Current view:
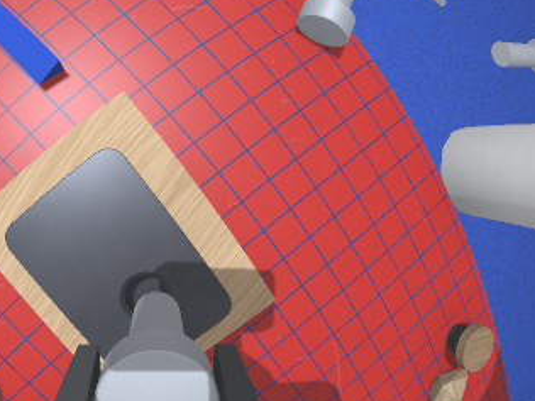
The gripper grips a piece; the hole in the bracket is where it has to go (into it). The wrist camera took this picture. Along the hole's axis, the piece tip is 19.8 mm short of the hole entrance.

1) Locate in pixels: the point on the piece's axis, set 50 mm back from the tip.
[156, 365]
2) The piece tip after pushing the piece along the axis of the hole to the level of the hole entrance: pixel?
[154, 301]
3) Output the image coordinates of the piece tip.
[156, 314]
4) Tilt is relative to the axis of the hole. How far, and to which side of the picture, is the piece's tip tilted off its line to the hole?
3° to the right
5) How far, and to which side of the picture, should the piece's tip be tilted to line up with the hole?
3° to the left
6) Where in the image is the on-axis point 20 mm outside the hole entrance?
[147, 310]
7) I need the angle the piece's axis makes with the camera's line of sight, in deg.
17°
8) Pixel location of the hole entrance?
[146, 297]
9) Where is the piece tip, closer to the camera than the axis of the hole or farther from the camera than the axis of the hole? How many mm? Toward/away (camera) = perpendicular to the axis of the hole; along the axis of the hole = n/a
farther, 2.2 mm
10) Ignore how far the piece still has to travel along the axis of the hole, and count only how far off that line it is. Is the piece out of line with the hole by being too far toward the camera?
No
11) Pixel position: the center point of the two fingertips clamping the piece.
[156, 378]
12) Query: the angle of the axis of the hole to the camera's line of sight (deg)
15°
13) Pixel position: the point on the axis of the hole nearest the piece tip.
[147, 310]
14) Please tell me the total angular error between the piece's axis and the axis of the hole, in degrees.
3°
